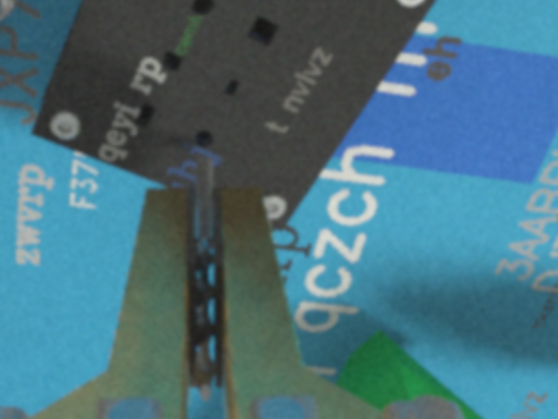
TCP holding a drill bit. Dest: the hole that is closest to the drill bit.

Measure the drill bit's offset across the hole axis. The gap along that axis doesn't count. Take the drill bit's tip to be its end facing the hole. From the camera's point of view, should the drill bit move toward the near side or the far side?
Toward the near side.
